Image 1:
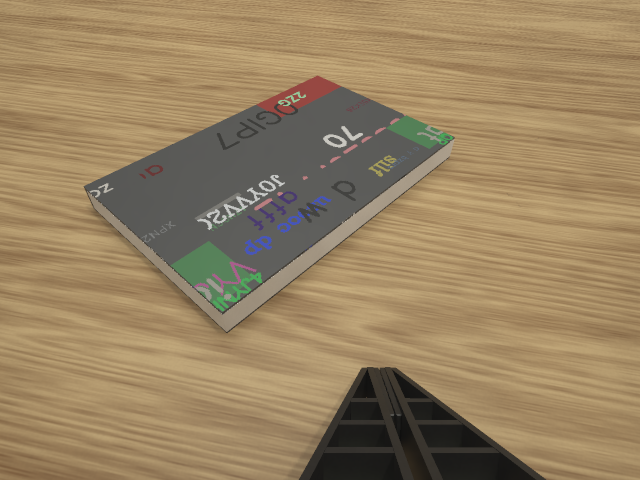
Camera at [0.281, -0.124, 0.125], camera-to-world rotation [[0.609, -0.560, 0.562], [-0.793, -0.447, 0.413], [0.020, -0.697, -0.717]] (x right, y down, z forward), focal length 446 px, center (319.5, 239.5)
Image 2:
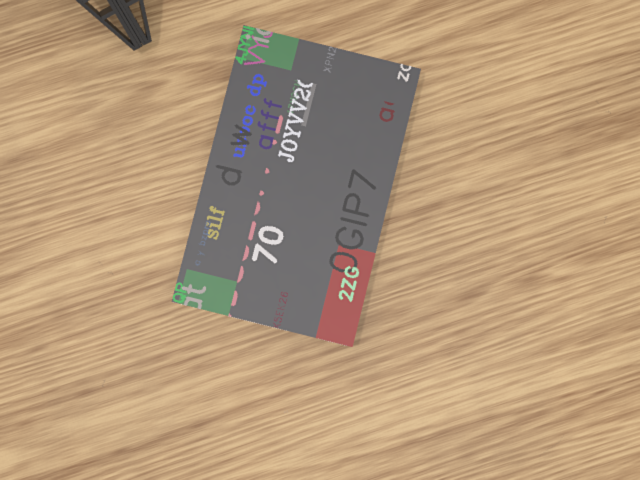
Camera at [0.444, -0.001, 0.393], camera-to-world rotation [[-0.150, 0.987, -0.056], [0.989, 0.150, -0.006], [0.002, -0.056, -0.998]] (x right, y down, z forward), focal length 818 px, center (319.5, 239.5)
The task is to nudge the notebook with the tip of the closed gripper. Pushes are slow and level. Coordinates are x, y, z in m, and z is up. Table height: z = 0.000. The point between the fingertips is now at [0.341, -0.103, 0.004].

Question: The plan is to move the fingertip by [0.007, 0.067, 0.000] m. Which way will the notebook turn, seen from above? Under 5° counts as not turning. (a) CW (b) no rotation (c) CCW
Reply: a

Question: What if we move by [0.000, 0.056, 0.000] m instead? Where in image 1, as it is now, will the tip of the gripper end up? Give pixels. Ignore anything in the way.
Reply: [238, 284]
